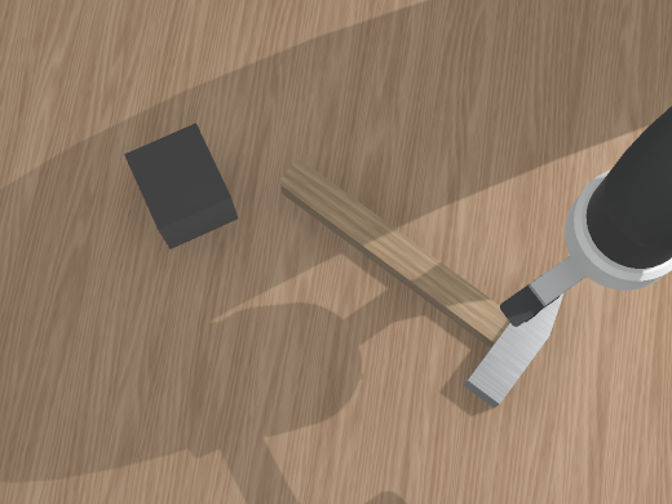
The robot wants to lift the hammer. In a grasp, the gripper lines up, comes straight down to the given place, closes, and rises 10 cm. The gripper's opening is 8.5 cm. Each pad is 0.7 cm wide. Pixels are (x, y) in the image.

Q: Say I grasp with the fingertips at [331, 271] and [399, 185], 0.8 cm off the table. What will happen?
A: It swings in the fingers, since they grip too far from its center of mass.
